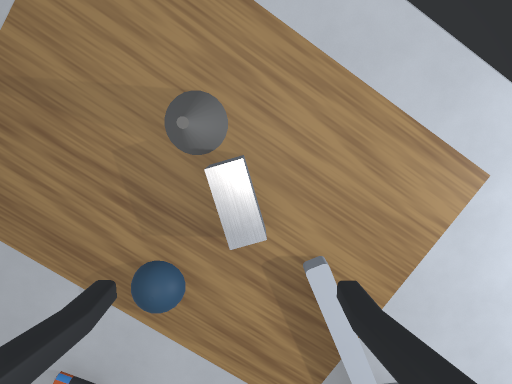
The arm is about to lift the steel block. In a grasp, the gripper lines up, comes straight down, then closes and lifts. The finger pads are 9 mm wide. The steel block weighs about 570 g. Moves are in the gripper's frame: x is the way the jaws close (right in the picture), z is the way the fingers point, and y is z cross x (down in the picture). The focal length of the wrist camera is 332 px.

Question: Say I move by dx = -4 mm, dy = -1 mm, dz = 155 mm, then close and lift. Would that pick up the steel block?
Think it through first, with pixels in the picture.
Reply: Open fingertips: (183, 202) and (287, 202)
Their height above the table: 13 mm
Way in: clear.
The fingers overlap it by 19 mm from their tips.
Width at the pads: 34 mm
Once gripped, the pads press on it about 15° from head-on.
Weight: about 570 g
Center of mass: (237, 201), 2 mm horizontally from the middle of where it's gripped
The pads can hold that.
Answer: Yes
